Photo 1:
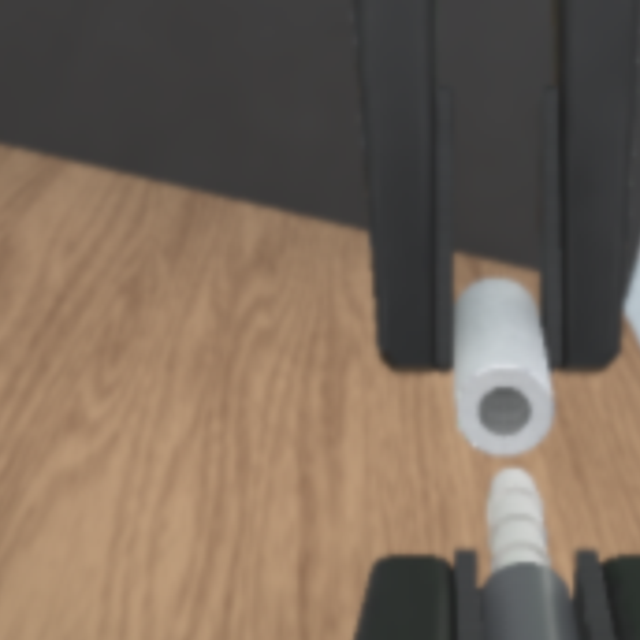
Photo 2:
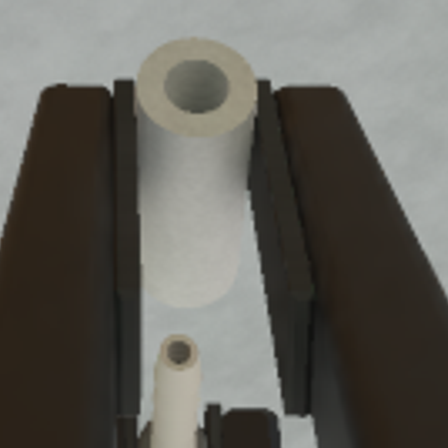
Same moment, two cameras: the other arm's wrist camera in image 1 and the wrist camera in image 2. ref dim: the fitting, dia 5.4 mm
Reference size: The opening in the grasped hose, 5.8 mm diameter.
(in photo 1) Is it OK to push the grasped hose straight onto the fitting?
Yes. It's lined up and straight, so push it straight on.
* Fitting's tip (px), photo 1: [512, 488]
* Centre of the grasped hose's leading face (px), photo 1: [504, 411]
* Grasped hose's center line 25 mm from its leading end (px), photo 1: [496, 330]
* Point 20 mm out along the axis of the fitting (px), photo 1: [504, 407]
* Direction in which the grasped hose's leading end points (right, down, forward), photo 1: [0.00, 0.26, -0.97]
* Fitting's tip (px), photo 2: [179, 352]
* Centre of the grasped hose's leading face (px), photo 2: [185, 260]
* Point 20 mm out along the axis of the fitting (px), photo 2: [185, 254]
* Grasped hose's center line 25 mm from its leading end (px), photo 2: [194, 113]
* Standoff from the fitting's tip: 19.0 mm
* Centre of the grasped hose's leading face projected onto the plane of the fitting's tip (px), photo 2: [179, 352]
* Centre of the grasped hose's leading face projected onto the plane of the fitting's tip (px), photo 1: [512, 488]
